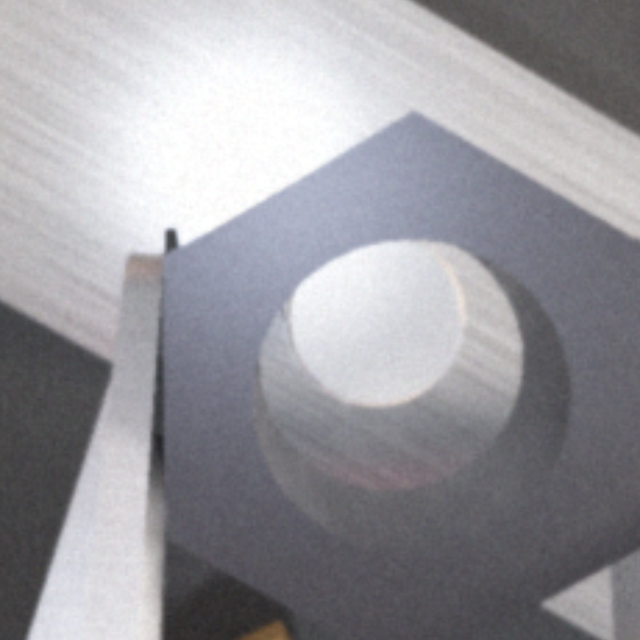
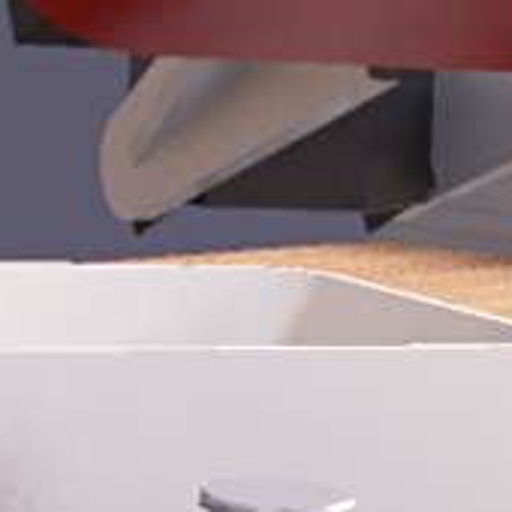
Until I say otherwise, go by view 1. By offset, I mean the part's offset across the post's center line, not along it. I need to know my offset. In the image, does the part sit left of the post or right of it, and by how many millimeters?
Left of it, 3 mm

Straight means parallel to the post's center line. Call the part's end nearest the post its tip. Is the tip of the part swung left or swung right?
It's swung right.

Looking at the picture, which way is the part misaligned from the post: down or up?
Up

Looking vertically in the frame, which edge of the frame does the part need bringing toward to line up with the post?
The bottom edge

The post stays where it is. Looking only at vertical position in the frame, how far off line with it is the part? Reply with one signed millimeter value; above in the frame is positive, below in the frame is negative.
+1 mm
